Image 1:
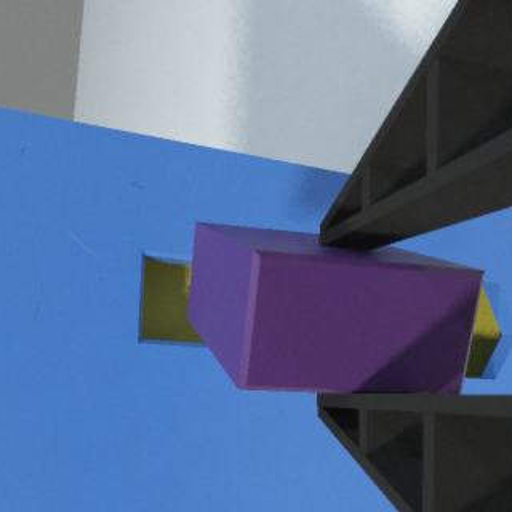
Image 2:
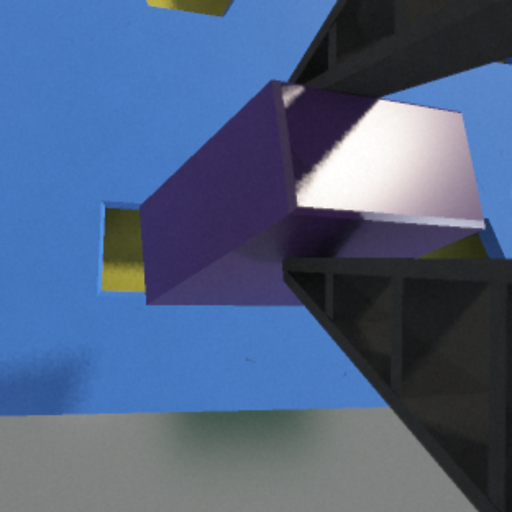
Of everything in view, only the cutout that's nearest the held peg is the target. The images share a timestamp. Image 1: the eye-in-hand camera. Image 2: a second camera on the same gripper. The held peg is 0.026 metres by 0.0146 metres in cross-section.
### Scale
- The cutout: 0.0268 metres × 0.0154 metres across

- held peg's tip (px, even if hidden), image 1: (273, 277)
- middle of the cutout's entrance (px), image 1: (213, 303)
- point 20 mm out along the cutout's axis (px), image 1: (255, 290)
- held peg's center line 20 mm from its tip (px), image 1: (311, 299)
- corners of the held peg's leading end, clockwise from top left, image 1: (198, 226), (353, 241), (341, 323), (191, 313)
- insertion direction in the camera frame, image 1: [-0.41, 0.00, 0.91]
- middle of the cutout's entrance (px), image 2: (176, 252)
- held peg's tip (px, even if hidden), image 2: (222, 259)
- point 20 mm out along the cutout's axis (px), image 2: (208, 251)
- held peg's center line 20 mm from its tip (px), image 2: (292, 215)
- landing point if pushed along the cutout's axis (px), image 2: (176, 258)
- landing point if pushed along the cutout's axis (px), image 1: (213, 296)
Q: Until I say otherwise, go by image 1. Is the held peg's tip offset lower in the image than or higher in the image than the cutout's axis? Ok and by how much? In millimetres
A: 1 mm higher
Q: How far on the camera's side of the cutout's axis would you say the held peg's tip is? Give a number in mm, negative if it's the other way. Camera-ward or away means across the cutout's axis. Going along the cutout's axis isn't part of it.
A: 0
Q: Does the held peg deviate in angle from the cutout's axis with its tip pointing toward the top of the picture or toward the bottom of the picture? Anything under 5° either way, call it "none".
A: up
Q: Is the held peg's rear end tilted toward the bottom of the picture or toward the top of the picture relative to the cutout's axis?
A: down
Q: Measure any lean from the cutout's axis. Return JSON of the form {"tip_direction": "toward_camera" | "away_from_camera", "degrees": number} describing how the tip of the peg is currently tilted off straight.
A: {"tip_direction": "away_from_camera", "degrees": 15}
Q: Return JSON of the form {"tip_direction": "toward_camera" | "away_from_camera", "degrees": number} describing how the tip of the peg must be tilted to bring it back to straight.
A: {"tip_direction": "toward_camera", "degrees": 15}
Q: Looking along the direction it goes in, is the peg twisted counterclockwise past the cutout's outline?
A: Yes.
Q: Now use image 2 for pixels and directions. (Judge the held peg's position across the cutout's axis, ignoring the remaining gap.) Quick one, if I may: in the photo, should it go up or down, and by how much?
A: Up, 1 mm
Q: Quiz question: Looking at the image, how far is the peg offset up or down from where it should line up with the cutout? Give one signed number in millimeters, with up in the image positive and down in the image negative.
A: -1 mm
